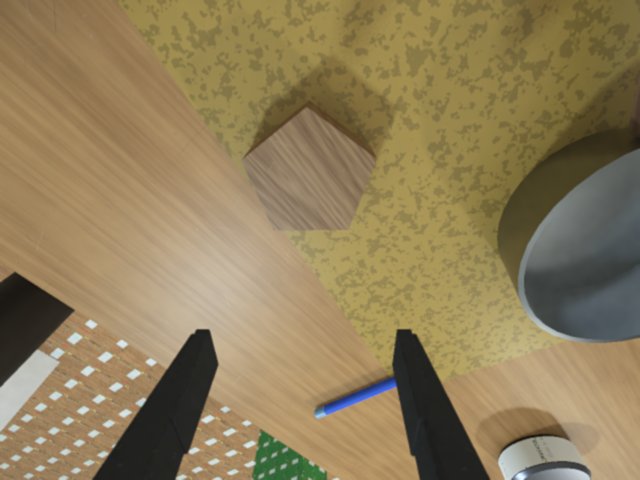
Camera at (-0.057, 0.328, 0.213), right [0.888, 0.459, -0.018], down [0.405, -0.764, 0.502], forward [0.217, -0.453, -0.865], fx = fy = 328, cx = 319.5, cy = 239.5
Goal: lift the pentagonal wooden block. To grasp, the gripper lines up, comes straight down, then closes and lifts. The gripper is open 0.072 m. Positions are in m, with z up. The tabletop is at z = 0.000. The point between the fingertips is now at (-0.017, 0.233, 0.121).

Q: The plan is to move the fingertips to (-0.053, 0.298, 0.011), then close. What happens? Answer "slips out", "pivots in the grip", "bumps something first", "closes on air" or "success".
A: slips out

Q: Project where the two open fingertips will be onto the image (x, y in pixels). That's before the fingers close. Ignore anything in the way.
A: (245, 108) and (369, 106)

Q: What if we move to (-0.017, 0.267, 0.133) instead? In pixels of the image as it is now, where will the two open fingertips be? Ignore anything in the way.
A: (237, 311) and (460, 310)

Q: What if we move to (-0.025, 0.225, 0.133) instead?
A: (179, 375) and (369, 376)

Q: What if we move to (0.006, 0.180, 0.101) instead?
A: (235, 391) and (367, 392)
